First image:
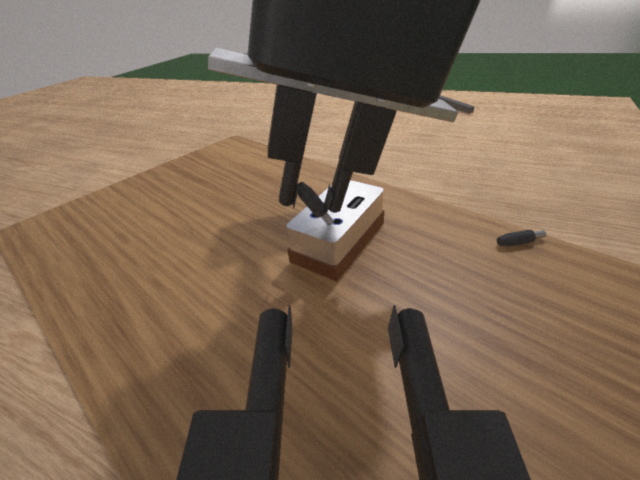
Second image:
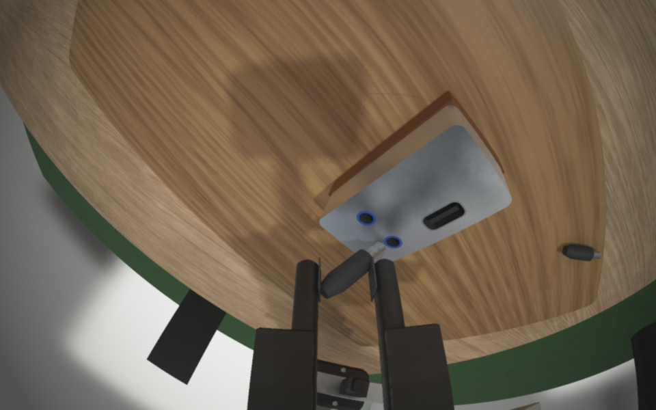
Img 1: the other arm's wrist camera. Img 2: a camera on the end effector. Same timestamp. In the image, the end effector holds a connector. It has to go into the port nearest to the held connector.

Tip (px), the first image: (331, 223)
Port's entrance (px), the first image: (337, 221)
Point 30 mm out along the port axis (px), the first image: (335, 182)
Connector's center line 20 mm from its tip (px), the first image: (313, 202)
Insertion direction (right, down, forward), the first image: [0.08, 0.79, 0.61]
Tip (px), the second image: (382, 245)
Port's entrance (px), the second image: (393, 242)
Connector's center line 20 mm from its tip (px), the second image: (351, 270)
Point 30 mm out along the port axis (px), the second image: (381, 300)
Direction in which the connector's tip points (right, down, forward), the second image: [0.74, -0.43, 0.52]
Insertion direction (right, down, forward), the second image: [0.30, -0.64, 0.71]
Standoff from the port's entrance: 1.1 mm
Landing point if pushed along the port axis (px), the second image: (382, 243)
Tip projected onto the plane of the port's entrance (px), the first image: (331, 224)
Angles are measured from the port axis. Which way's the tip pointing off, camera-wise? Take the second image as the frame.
Away from the camera.
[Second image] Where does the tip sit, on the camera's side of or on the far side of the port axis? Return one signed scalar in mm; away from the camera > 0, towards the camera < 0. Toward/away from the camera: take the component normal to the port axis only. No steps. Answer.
2.4
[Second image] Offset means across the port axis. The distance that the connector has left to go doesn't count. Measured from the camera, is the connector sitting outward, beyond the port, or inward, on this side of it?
Outward
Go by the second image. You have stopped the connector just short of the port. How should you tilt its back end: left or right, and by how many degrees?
Right, 30°
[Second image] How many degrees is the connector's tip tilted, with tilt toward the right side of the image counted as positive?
30°
